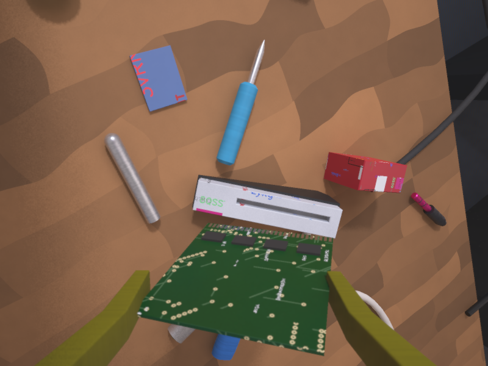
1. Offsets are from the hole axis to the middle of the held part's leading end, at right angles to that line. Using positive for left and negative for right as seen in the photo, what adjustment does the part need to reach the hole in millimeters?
-15.3 mm

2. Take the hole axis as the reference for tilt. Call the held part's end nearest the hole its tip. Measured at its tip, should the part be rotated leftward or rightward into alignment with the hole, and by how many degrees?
Leftward, 17°

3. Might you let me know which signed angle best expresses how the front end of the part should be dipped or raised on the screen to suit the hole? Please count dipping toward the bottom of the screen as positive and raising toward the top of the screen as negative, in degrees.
+11°

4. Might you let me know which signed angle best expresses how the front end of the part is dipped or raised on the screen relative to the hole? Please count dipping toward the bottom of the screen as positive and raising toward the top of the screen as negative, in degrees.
-11°

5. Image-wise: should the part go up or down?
Down

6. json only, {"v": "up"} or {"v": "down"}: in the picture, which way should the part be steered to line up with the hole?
{"v": "down"}

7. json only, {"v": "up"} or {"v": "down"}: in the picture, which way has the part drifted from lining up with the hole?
{"v": "up"}

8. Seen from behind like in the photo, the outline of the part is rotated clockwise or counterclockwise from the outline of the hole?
counterclockwise

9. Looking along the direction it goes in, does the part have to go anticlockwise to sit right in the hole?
No
